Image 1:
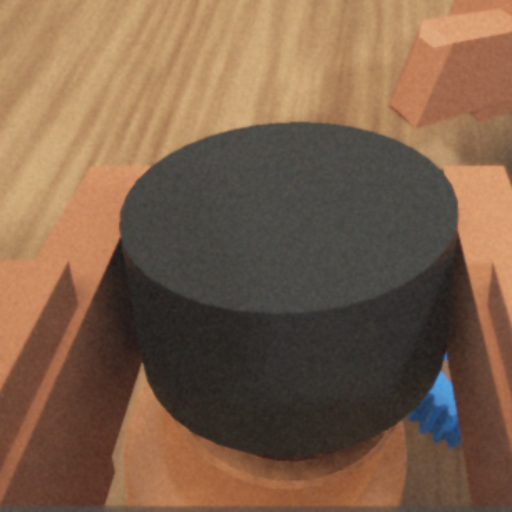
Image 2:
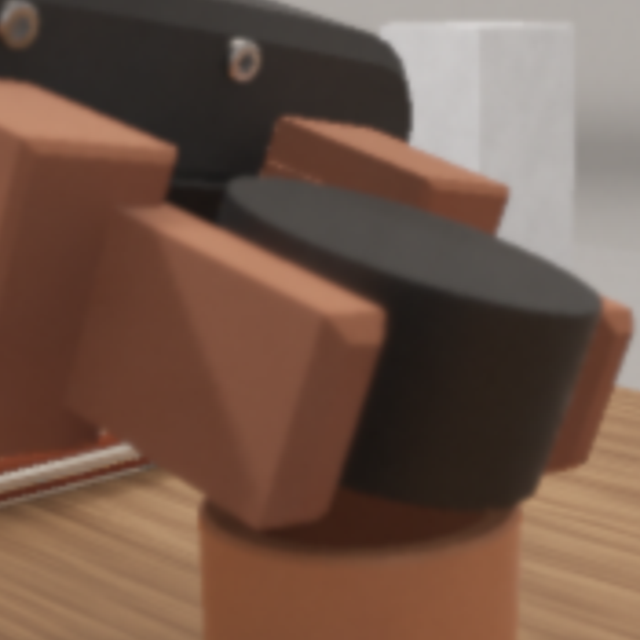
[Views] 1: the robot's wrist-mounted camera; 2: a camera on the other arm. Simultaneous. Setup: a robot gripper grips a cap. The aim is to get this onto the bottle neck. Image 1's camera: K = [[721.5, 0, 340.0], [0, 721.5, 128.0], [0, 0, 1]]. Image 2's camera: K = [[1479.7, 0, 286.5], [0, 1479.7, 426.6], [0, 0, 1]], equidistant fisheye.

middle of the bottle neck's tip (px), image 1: [288, 358]
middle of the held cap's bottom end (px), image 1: [296, 328]
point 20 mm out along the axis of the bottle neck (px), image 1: [310, 265]
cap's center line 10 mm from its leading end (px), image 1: [293, 262]
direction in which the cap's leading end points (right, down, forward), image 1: [0.00, 0.88, 0.47]
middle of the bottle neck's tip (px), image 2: [359, 499]
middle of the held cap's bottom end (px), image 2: [358, 426]
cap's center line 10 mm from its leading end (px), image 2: [389, 328]
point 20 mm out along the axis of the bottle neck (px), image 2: [357, 295]
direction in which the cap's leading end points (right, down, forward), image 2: [-0.28, 0.91, 0.32]
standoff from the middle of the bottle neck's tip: 7 mm
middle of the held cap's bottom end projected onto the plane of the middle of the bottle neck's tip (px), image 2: [359, 499]
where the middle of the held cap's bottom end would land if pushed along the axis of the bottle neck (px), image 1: [288, 359]
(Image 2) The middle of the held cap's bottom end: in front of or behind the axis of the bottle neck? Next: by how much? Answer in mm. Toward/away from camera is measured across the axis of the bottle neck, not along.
0 mm
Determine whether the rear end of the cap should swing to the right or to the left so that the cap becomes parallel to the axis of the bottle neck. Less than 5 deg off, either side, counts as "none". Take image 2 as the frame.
left
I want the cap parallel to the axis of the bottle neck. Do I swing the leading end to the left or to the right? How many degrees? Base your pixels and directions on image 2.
17.6 deg right
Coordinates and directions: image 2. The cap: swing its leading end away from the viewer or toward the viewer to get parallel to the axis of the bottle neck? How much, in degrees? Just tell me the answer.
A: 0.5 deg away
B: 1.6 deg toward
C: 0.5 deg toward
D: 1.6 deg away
B
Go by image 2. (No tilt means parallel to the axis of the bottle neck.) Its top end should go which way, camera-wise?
Away from the camera.
